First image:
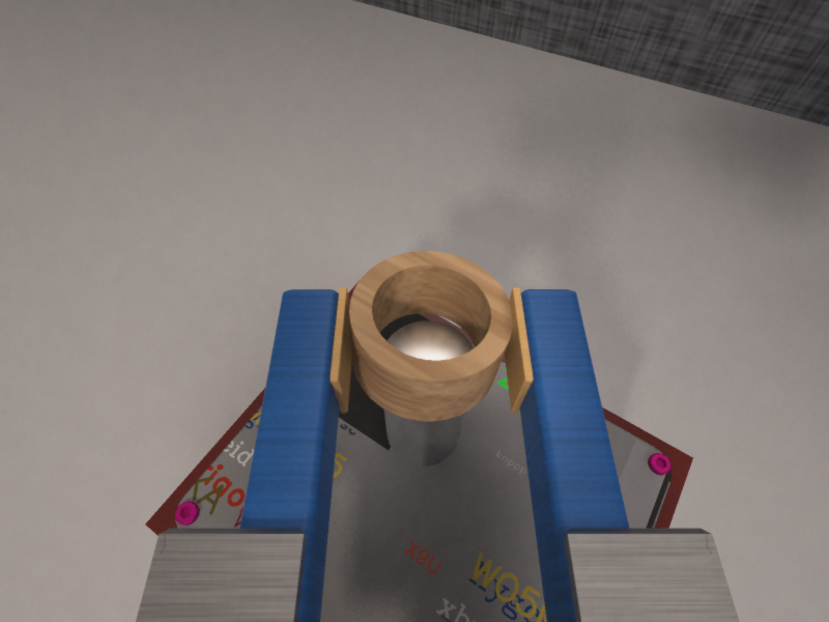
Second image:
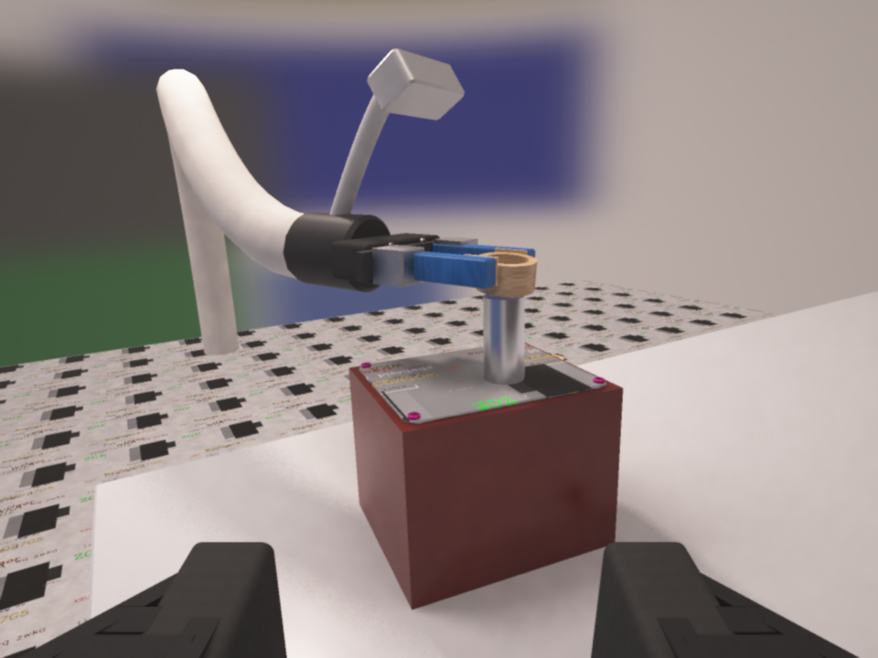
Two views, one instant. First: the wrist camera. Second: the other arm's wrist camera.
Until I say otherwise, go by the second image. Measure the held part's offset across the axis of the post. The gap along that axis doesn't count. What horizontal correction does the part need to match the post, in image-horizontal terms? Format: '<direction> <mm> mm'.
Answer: left 1 mm
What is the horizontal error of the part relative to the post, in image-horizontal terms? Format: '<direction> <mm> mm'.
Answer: right 1 mm
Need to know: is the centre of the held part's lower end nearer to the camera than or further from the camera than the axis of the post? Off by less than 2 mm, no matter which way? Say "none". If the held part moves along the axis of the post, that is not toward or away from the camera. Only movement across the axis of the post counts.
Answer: none
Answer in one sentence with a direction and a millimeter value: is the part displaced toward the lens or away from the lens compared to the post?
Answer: It is displaced 1 mm away from the lens.
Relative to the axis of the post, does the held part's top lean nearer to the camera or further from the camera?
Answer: nearer
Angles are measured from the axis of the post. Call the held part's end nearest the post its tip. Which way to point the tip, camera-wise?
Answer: Toward the camera.
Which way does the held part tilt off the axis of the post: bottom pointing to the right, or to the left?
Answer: left
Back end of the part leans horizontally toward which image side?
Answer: Right
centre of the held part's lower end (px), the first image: (424, 355)
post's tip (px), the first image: (428, 363)
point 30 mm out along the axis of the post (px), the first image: (434, 298)
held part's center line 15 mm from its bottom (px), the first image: (430, 318)
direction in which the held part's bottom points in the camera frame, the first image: [-0.07, 0.61, 0.79]
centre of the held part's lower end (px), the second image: (504, 288)
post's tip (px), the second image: (503, 295)
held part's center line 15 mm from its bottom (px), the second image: (506, 264)
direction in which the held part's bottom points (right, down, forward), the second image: [-0.02, 0.94, 0.35]
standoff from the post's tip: 0.004 m
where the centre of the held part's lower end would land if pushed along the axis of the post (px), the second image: (504, 295)
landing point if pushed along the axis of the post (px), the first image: (424, 362)
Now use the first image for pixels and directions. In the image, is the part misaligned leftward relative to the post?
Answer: Yes
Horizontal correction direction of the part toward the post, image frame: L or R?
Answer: R
